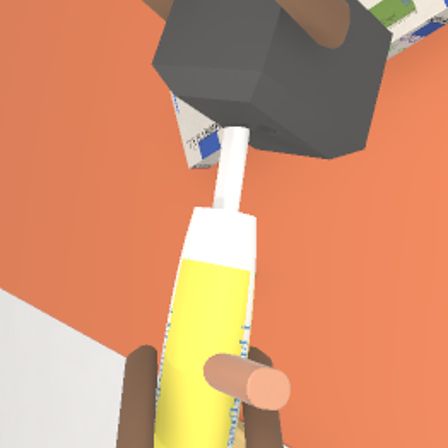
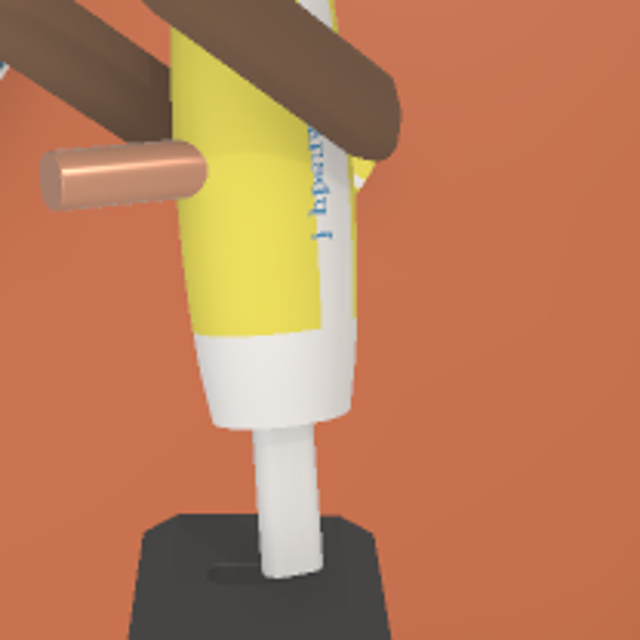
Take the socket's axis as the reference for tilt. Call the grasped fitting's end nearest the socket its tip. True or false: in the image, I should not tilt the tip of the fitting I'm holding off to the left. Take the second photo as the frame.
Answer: False
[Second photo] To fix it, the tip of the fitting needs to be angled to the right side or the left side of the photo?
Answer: It needs to be angled to the left side.
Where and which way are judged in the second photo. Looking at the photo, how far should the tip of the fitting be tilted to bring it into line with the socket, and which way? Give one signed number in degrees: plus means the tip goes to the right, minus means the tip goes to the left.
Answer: -3°
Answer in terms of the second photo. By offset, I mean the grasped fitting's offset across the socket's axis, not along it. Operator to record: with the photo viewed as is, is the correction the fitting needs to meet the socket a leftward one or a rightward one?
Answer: Leftward
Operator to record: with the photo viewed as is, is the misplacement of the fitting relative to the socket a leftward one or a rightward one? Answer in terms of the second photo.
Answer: Rightward
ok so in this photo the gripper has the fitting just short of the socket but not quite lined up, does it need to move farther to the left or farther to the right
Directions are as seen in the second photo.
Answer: farther to the left
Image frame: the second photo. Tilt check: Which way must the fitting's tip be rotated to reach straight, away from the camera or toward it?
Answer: The tip must be rotated 9° away from the camera.
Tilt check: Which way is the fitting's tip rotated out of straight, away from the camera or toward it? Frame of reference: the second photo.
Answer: The tip is rotated 9° toward the camera.
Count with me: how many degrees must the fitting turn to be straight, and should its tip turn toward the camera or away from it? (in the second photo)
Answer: 9 degrees, away from the camera.
